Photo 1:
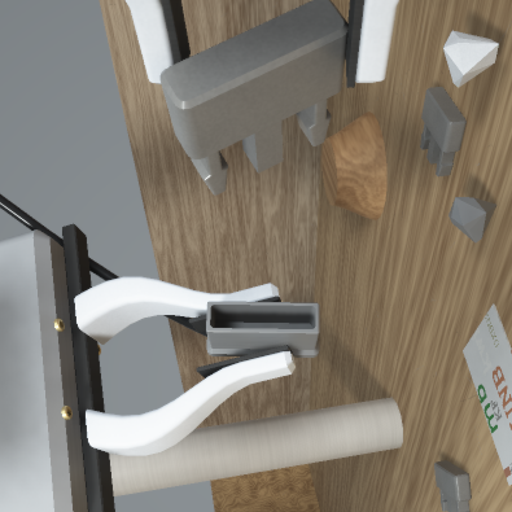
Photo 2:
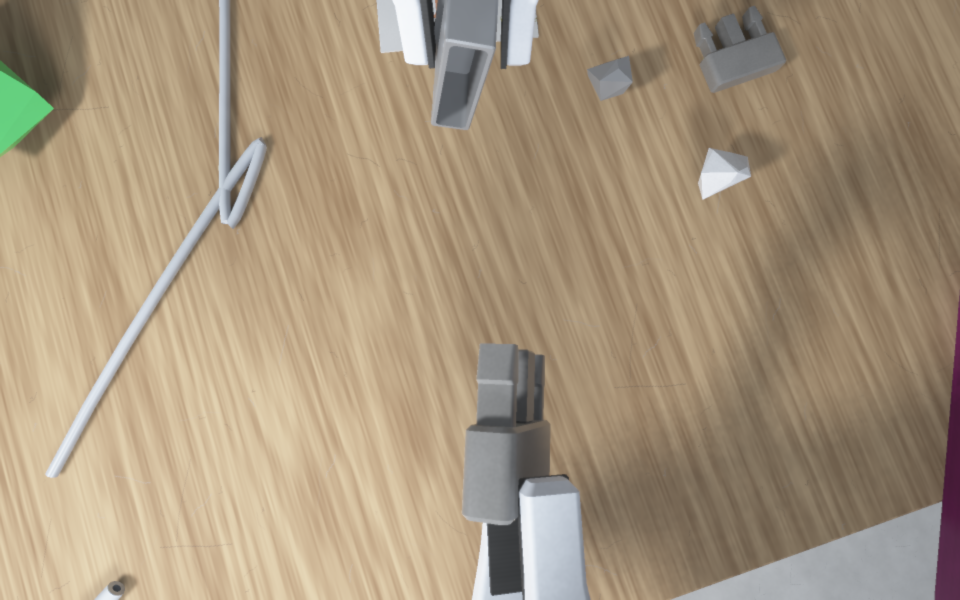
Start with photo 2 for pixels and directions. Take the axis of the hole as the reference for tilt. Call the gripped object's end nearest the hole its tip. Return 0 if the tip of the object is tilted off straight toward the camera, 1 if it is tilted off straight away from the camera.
1
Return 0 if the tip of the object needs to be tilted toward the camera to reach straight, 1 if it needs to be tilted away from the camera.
0
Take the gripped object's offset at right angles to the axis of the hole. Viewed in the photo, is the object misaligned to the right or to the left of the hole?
Right
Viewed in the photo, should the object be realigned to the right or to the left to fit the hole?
Left
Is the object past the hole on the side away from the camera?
Yes
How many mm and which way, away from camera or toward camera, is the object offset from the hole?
3 mm away from the camera.
